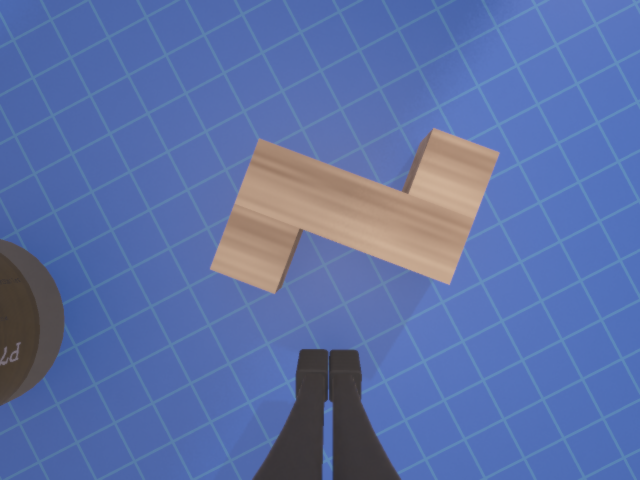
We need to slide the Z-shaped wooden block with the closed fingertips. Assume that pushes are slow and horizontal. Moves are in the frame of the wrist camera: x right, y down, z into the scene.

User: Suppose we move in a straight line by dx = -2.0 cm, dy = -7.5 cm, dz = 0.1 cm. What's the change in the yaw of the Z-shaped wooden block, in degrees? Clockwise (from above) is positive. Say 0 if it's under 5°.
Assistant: 52

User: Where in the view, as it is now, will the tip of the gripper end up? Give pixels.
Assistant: (270, 141)

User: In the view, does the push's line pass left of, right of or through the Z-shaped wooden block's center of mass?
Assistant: Left of it

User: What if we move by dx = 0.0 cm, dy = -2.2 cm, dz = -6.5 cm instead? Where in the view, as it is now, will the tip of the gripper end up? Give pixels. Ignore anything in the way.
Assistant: (334, 338)

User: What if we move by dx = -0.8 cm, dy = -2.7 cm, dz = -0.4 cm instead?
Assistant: (305, 283)
